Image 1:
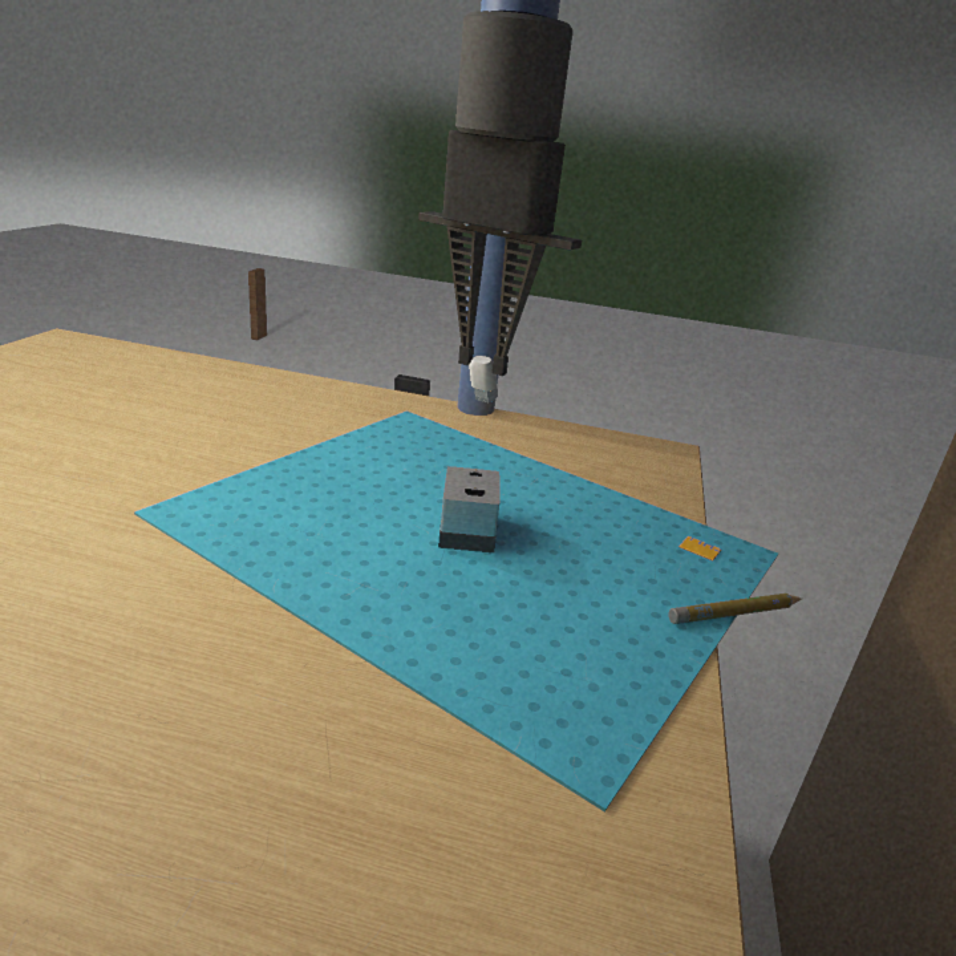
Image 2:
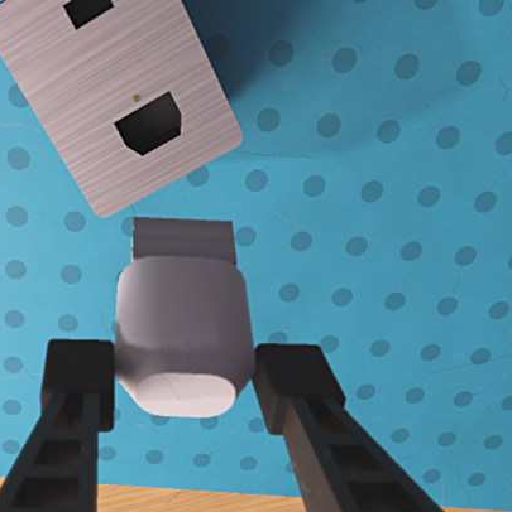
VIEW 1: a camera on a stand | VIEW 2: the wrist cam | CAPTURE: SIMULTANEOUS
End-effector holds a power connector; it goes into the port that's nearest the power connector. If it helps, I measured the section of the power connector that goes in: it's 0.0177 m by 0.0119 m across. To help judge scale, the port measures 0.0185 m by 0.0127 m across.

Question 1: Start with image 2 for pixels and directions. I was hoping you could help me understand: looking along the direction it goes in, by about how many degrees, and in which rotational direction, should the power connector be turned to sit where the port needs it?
31° counterclockwise

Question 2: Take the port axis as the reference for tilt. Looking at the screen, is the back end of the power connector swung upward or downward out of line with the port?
downward

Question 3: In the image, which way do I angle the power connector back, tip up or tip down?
Tip down

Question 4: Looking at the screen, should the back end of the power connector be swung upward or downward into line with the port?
upward

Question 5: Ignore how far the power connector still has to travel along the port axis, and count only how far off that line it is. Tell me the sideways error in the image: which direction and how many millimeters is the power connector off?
Right, 1 mm

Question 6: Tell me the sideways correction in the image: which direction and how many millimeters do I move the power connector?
Left, 1 mm

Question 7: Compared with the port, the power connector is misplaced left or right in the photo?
Right

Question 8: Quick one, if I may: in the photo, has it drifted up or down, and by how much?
Down, 1 mm

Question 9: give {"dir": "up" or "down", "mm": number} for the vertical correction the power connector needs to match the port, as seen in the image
{"dir": "up", "mm": 1}

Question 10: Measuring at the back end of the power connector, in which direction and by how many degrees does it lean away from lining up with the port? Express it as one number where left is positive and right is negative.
+3°

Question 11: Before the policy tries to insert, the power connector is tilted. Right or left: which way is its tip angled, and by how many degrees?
Right, 3 degrees

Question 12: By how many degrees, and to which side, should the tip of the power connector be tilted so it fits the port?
3° to the left
